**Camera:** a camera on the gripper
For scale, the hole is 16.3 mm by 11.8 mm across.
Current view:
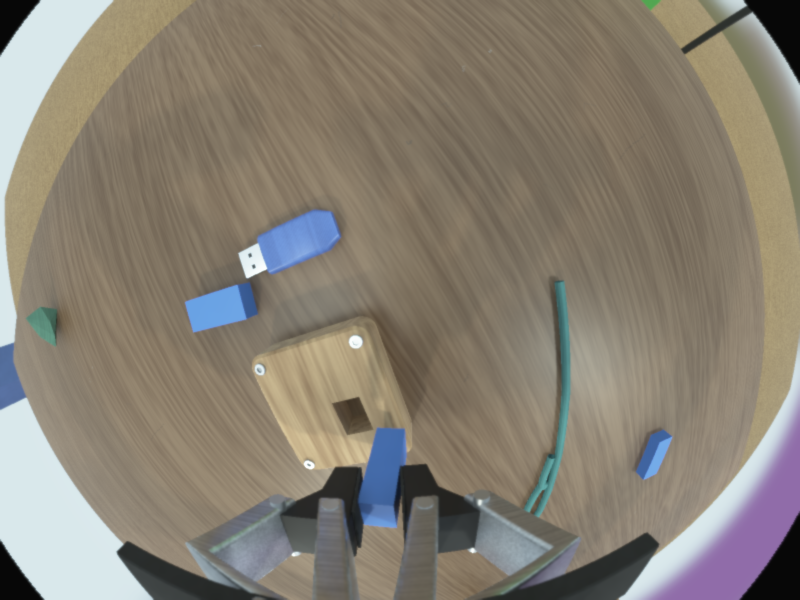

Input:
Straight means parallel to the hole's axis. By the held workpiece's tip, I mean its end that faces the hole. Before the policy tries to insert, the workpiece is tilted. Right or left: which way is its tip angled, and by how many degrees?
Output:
Right, 3 degrees

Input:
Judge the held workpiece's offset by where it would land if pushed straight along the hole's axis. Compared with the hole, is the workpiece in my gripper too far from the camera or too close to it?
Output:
It's too far from the camera.

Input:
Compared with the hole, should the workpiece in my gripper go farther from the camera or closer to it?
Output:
It should go closer to the camera.

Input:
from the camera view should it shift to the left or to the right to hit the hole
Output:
to the left

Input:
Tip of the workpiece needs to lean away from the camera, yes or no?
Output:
Yes

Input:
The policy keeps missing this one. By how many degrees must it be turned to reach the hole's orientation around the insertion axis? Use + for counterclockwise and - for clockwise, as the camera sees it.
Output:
16°
